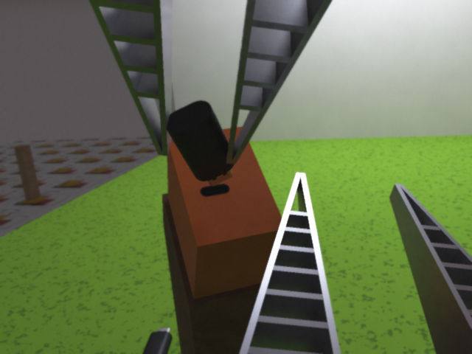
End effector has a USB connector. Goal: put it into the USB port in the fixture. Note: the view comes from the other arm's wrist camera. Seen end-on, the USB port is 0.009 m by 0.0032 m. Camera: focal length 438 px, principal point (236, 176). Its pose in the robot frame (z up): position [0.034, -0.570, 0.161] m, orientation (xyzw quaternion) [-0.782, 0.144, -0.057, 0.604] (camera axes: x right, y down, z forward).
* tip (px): (221, 179)
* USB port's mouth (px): (214, 190)
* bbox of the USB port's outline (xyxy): [201, 185, 228, 195]
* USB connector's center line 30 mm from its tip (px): (189, 119)
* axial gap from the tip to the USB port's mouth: 4.9 mm
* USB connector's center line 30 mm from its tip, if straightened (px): (230, 108)
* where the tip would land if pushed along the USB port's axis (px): (220, 188)
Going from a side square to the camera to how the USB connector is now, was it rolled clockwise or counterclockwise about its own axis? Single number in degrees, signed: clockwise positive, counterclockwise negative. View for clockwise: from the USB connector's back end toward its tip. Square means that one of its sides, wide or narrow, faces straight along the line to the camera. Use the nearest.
2
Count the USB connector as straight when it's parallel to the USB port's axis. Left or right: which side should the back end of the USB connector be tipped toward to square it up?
Right
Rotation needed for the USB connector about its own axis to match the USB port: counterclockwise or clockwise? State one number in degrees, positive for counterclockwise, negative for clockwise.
-4
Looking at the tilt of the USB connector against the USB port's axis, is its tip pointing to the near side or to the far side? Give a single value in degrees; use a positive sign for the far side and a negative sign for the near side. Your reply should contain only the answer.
7
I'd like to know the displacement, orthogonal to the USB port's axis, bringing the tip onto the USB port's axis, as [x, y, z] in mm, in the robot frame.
[-1.9, -0.1, -0.1]
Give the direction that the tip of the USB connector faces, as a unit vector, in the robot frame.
[0.37, 0.54, -0.76]
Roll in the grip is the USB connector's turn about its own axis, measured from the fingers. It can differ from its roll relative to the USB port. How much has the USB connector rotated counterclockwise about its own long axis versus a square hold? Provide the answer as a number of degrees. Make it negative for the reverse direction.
26
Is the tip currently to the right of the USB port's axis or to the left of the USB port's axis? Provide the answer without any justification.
right
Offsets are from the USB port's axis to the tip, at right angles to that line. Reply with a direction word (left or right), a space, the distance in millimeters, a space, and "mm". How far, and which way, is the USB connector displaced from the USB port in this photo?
right 1.7 mm
